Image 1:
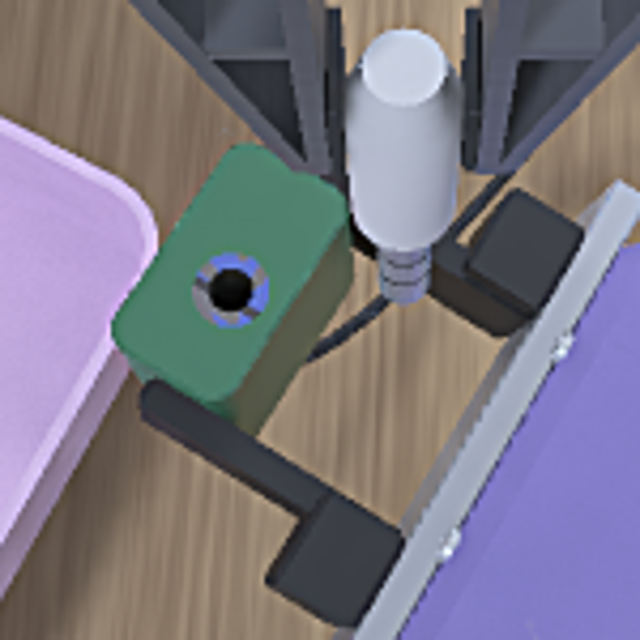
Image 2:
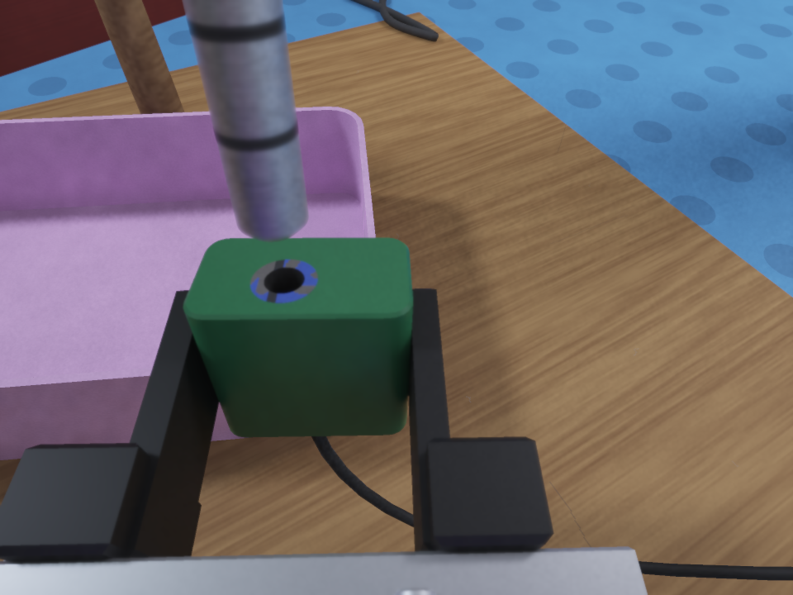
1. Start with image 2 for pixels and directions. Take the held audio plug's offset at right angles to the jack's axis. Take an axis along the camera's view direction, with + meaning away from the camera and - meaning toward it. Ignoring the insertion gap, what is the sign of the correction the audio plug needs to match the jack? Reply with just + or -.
+
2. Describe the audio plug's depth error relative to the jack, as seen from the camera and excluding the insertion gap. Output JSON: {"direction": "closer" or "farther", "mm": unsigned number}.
{"direction": "closer", "mm": 26}
